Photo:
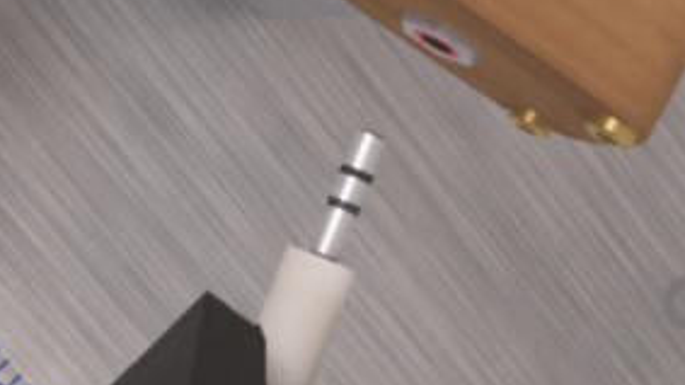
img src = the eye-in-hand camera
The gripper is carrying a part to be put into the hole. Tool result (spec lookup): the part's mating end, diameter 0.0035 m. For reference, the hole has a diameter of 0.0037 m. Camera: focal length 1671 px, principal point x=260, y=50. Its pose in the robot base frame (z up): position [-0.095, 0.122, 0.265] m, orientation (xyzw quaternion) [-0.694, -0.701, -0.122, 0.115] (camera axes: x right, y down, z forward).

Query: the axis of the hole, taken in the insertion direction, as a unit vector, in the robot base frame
[-0.85, 0.52, 0.00]
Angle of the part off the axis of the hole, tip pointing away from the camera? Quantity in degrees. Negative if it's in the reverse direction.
-3
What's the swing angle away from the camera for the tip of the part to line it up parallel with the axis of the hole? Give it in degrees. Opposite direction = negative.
3
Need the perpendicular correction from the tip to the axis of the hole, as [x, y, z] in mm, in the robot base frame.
[-0.8, -1.2, 6.6]
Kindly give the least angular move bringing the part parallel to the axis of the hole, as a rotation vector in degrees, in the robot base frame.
[0, 0, -9]
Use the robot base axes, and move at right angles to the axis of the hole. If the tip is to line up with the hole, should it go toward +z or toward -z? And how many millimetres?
6.6 mm +z
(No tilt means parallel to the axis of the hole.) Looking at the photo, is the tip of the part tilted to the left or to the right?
To the left.
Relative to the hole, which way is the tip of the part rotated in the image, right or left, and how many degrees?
Left, 8 degrees
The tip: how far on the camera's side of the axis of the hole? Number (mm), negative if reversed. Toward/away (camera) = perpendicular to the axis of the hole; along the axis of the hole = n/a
-6.6
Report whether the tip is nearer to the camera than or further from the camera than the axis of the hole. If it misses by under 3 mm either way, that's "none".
further
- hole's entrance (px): x=436, y=43
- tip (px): x=373, y=132
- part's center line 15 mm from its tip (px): x=318, y=268
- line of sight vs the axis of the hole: 77°
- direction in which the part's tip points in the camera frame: [0.38, -0.92, 0.12]
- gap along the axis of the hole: 9.9 mm
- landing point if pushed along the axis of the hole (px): x=420, y=50
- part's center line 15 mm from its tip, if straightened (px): x=300, y=258
